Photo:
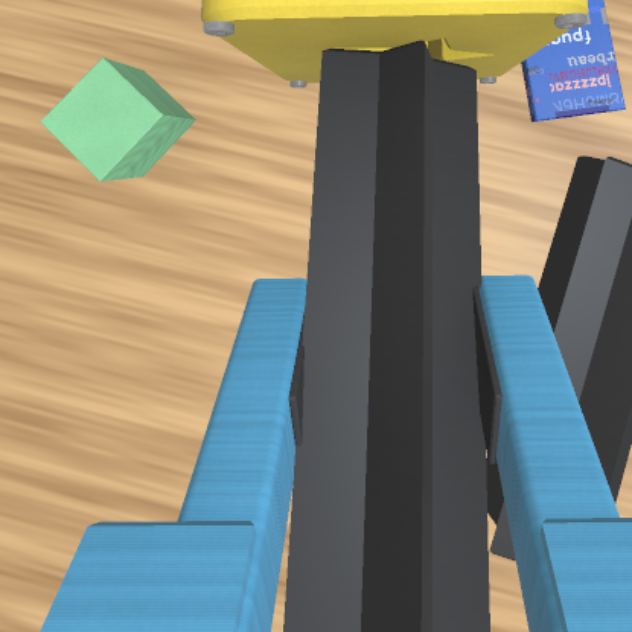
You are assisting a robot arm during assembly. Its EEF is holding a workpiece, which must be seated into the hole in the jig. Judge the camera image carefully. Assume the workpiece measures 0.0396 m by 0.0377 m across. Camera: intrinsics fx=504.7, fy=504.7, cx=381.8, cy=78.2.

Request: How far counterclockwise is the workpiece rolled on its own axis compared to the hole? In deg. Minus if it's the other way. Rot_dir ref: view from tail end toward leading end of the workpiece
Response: 0
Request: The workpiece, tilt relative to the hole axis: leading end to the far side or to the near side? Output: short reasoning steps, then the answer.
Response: If it were straight, the workpiece would be seen about 80° from end-on
It's seen about 72° from end-on
Its tail end leans 80 - 72 = 8° to the near side, so its leading end points to the far side
Final answer: far side
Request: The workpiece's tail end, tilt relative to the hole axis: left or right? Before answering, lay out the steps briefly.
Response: Leading end at (394, 64)
50 mm back along its center line: (389, 273)
If it were straight, that would be at (398, 268)
The difference has a component of 8.6 px left
At about 4.27 px/mm, that's 8.6 / 4.27 = 2.0 mm
Its tail end leans asin(2.0 / 50) = 2° that way, so its leading end points right
Final answer: left
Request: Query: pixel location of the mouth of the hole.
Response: (409, 56)
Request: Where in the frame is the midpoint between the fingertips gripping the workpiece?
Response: (393, 303)
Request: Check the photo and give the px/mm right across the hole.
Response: 3.6
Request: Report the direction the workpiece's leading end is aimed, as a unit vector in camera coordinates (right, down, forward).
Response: [0.03, -0.96, 0.28]
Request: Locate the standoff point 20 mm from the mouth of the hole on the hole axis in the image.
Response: (411, 129)
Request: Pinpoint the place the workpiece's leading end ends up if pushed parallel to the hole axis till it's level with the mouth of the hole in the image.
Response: (394, 50)
